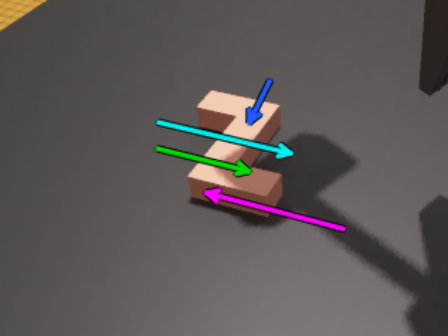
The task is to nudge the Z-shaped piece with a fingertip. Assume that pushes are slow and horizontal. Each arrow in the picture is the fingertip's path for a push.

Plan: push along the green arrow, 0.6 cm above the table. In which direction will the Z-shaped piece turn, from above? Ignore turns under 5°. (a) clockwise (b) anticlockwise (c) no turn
b
